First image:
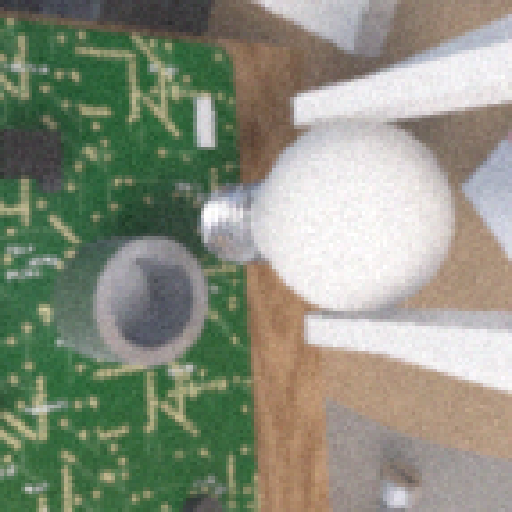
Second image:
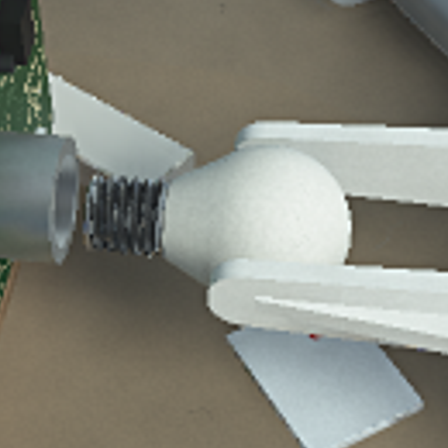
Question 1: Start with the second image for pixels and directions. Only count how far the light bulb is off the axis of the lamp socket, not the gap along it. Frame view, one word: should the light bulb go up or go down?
up
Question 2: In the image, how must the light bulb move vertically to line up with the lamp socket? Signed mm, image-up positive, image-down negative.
+1.7 mm
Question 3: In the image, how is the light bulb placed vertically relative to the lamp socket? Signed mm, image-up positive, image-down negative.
-1.7 mm
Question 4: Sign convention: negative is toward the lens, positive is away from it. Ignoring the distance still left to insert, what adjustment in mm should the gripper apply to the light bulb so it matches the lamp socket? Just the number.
-19.8
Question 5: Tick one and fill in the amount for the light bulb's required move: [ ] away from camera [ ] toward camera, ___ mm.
Toward camera, 19.8 mm
